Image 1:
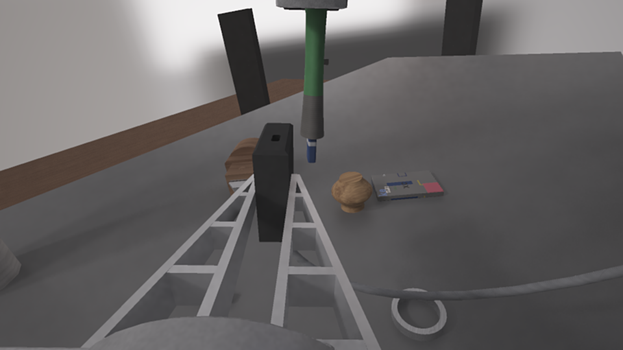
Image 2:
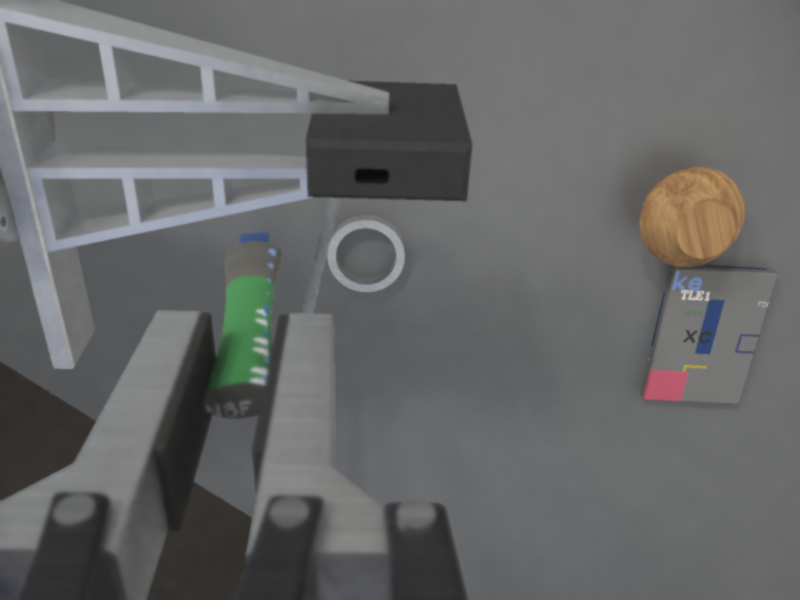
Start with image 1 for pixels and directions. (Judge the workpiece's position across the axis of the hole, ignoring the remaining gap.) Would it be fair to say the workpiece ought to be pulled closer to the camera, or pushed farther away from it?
pushed
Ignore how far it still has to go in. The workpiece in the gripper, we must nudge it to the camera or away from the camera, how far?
Away from the camera, 27 mm.
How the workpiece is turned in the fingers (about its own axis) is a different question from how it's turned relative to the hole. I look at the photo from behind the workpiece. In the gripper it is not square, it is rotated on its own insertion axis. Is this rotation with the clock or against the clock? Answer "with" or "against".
against
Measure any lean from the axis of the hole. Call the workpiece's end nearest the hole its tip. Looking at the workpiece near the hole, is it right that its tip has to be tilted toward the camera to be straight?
No
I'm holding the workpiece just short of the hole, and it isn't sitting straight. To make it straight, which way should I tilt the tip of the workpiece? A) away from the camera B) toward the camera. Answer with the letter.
A
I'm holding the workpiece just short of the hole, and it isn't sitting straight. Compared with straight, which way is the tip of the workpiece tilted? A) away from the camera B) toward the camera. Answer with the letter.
B
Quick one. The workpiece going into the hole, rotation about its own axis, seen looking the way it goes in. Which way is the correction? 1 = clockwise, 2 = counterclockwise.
1
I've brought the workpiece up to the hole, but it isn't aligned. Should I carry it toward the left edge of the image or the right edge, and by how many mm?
The left edge, 13 mm
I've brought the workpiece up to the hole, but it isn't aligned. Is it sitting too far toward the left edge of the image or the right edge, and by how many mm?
The right edge, 13 mm
